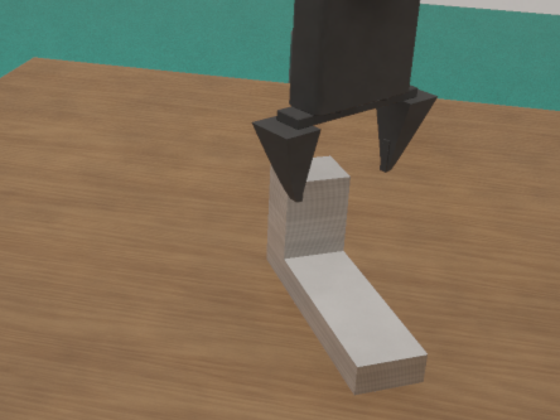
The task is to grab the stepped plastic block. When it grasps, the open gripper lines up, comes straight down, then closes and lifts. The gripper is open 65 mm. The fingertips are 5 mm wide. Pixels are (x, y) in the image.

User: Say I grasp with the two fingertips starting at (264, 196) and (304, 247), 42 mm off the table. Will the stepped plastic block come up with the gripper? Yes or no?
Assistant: Yes
